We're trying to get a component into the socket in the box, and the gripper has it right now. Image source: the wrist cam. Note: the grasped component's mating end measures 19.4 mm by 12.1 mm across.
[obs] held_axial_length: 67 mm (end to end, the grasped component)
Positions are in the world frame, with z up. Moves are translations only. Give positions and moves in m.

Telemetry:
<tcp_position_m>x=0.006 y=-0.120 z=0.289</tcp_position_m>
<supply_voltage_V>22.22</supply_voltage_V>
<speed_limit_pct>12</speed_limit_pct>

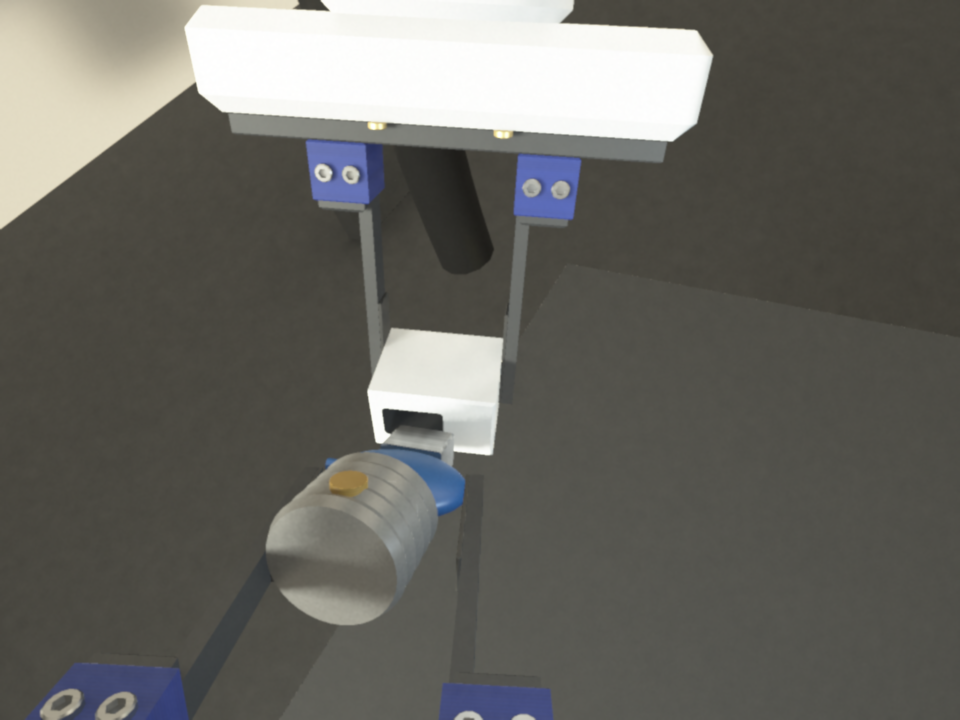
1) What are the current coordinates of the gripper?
x=0.006 y=-0.120 z=0.289
